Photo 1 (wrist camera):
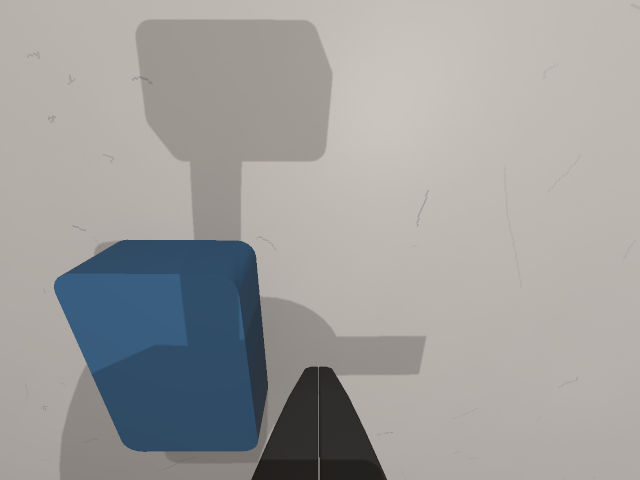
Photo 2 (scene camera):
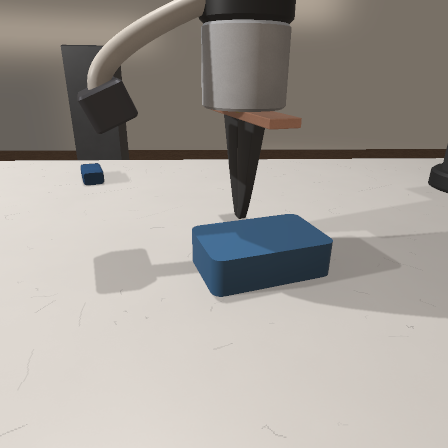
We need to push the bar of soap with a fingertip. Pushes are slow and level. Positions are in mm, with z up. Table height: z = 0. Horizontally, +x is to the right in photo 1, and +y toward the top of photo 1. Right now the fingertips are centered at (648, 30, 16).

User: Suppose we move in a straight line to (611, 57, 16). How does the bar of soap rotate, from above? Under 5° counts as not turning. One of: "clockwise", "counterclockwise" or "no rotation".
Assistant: counterclockwise

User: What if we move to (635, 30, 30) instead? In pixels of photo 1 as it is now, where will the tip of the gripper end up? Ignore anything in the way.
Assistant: (281, 405)

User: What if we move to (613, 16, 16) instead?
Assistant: (233, 396)

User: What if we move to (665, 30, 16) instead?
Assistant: (363, 370)

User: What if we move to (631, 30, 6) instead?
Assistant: (278, 350)

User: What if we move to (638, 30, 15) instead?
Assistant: (295, 368)
